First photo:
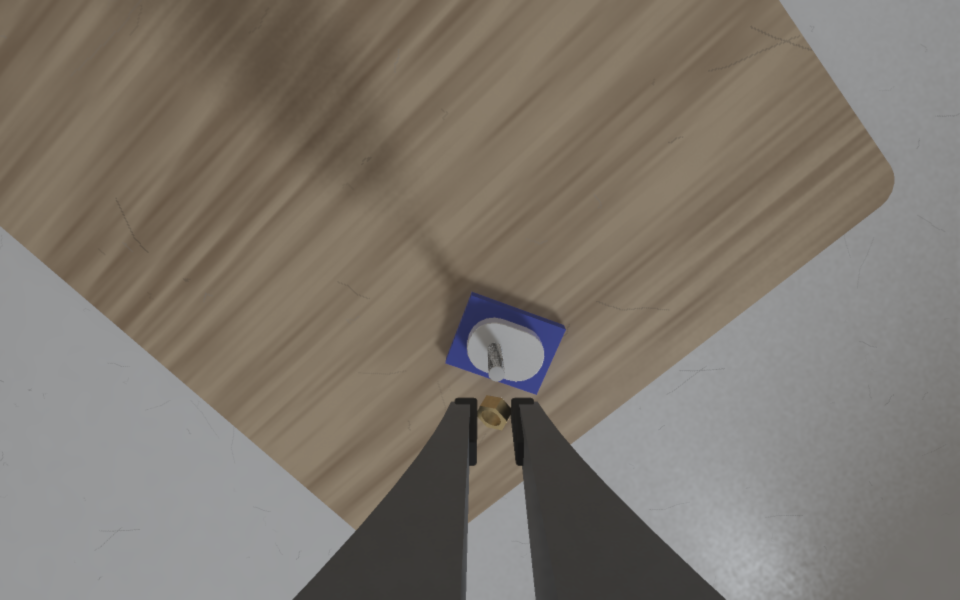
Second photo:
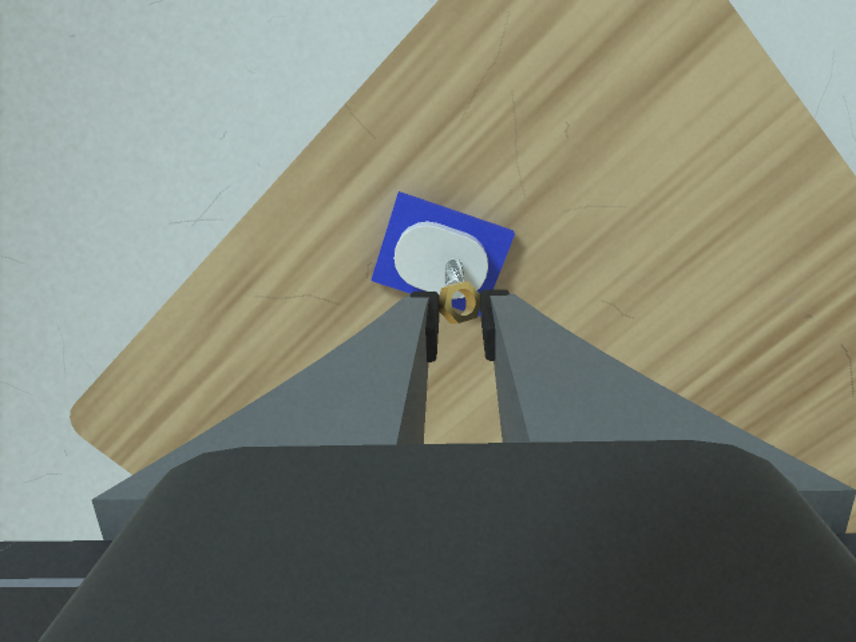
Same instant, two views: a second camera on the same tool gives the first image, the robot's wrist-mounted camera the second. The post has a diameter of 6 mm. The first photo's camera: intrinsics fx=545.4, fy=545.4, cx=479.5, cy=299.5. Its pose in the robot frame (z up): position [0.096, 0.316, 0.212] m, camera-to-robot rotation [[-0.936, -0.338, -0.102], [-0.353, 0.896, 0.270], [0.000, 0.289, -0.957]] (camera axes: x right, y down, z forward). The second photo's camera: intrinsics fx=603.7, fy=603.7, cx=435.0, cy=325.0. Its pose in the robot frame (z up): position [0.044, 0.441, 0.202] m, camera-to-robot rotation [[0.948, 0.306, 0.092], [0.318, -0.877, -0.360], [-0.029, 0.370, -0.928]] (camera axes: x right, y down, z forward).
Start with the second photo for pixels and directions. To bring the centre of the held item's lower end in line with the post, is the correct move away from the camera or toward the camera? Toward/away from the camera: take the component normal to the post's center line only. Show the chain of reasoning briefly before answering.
The second photo: leading end at [454, 303], post at [454, 289]
The first photo: leading end at [497, 406], post at [496, 374]
Let g be the gap along the axis, d the offset away from the second photo's camera, and s the offset to the right in the second photo
s ≈ 0.1 mm
In the second photo it looks 3.5 mm out along the axis: 0.31 g + 0.95 d = 3.5
In the first photo it looks 10.3 mm out along the axis: 0.42 g - 0.9 d - 0.09 s = 10.3
Solving: g = 19.1 mm, d = -2.5 mm
Answer: away

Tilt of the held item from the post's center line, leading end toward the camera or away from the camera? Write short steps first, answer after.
Leading end at [454, 303]
10 mm back along its center line: [472, 300]
If it were straight, that would be at [454, 317]
The difference has a component of 13.7 px toward the camera
At about 3.85 px/mm, that's 13.7 / 3.85 = 3.6 mm
Its tail end leans asin(3.6 / 10) = 21° that way, so its leading end points away from the camera
Answer: away
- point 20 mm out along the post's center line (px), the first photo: [498, 400]
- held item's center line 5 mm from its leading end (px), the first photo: [491, 417]
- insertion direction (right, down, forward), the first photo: [0.00, -0.29, 0.96]
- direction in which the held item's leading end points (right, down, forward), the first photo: [0.44, -0.57, 0.69]
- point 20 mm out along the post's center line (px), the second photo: [454, 314]
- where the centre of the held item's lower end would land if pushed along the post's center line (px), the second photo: [454, 281]
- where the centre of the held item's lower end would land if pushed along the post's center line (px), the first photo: [496, 381]
